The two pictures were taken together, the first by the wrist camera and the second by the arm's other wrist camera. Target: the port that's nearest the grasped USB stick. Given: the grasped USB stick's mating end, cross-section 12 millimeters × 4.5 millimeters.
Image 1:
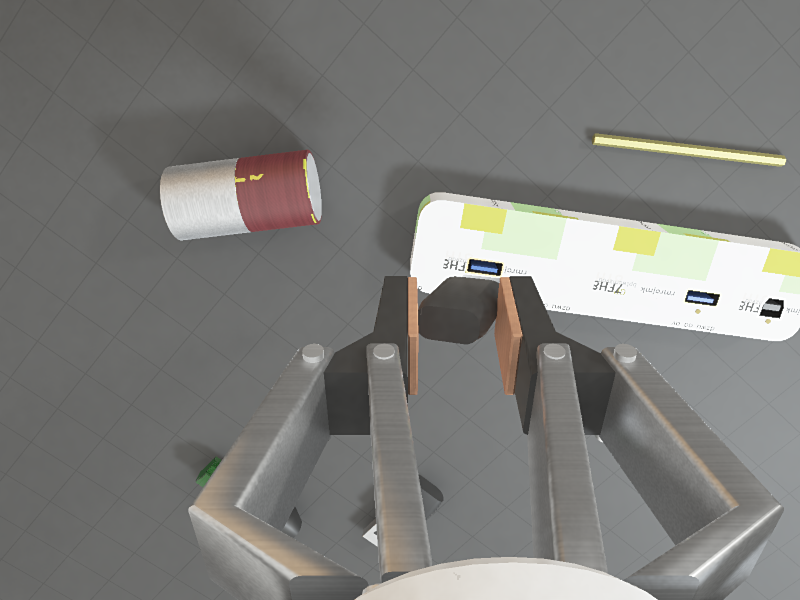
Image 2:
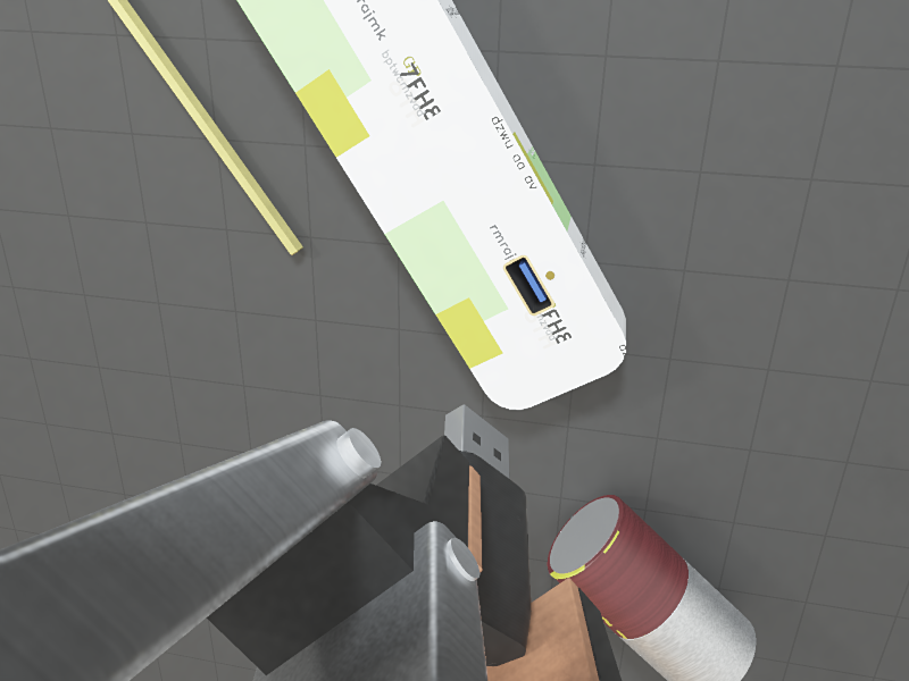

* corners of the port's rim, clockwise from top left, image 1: [469, 258], [503, 263], [500, 276], [466, 271]
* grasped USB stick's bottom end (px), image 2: [477, 426]
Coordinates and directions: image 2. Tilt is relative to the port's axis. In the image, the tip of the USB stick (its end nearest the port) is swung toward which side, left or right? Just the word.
left
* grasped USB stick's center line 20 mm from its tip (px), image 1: [465, 303]
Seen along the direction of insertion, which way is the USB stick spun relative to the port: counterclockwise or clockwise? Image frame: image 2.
It's spun counterclockwise.
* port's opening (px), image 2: [528, 285]
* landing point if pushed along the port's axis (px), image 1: [469, 242]
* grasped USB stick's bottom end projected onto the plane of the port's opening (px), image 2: [511, 329]
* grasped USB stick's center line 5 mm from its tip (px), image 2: [477, 448]
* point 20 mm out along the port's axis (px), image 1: [491, 286]
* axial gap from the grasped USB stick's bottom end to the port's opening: 42.5 mm
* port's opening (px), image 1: [485, 267]
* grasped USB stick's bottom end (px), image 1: [482, 283]
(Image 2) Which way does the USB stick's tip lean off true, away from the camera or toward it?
Toward
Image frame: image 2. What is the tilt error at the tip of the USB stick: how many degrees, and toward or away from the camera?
14° toward the camera
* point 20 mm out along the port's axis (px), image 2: [516, 321]
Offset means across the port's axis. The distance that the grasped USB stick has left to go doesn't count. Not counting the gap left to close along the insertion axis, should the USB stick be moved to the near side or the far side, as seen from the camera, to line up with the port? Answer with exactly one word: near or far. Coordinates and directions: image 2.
near
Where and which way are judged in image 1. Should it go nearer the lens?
No
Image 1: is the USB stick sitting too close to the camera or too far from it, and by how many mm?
too close to the camera, 11.1 mm
